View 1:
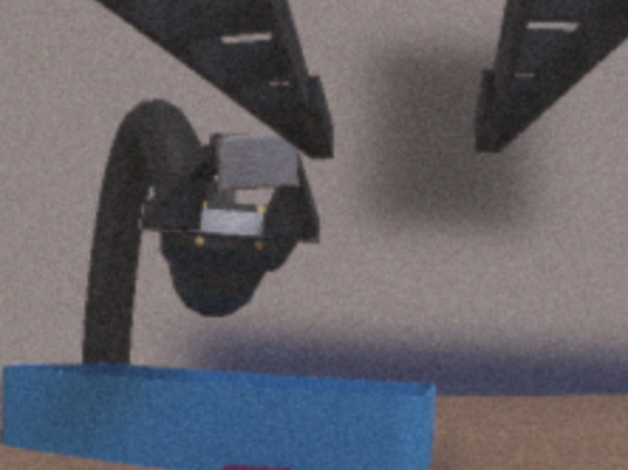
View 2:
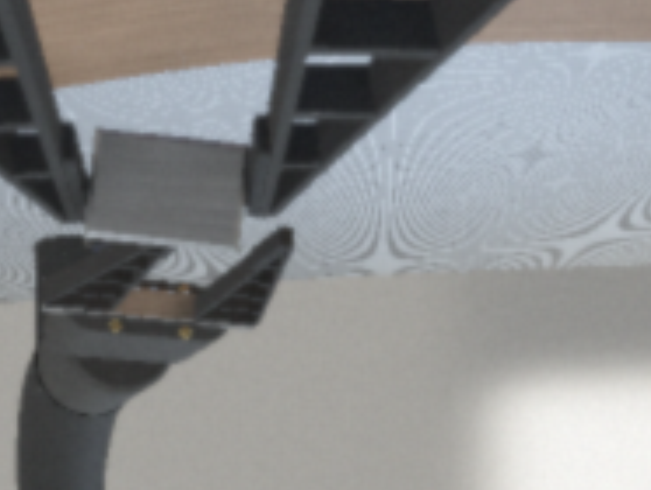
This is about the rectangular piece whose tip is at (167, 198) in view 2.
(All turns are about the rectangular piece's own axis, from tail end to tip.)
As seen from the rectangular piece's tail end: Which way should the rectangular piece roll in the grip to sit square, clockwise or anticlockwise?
Anticlockwise
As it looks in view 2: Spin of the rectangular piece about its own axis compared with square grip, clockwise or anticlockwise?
Clockwise
